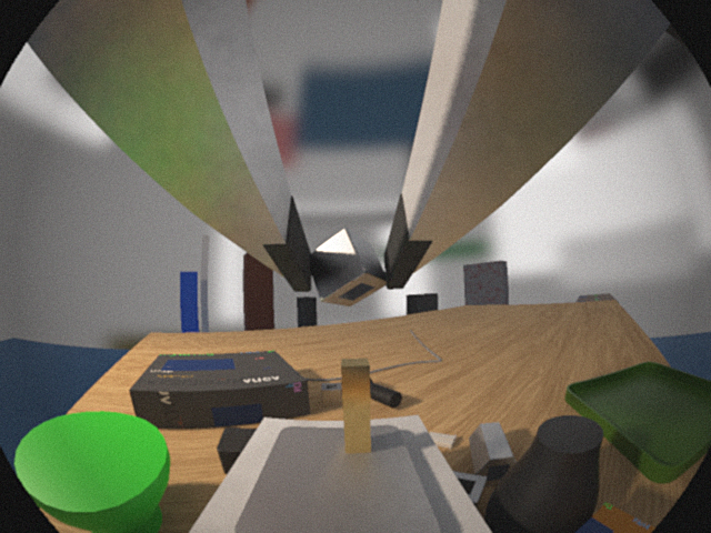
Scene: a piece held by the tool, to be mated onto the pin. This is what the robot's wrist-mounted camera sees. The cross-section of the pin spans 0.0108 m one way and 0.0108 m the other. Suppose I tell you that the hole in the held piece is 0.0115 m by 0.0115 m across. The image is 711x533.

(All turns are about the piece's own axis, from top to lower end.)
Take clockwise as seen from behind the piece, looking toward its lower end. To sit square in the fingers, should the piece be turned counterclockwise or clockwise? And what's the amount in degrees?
counterclockwise, 34 deg

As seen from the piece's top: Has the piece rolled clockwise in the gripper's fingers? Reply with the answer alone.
yes
